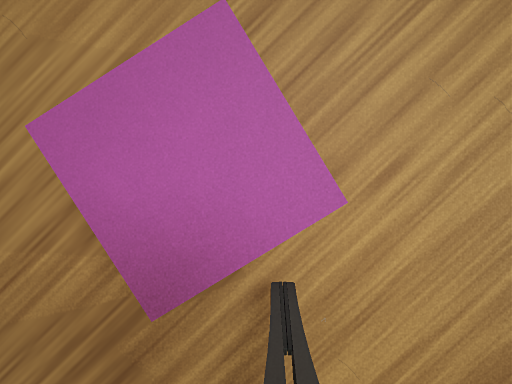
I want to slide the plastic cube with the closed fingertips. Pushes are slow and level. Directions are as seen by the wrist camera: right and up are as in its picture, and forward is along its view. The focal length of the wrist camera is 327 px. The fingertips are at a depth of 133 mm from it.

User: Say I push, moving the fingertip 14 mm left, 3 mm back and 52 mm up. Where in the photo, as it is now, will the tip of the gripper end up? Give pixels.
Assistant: [247, 155]

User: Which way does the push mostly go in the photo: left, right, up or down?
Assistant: up

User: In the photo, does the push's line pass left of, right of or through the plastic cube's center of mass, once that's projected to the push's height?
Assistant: Right of it

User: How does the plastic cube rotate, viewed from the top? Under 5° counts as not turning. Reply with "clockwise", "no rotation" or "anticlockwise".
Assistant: anticlockwise

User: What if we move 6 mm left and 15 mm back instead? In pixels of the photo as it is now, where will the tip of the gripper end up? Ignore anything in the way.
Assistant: [269, 298]

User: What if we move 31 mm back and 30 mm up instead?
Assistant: [290, 217]

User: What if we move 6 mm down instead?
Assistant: [282, 298]

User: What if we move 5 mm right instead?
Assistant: [294, 284]

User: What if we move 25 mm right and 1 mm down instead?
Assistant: [344, 287]
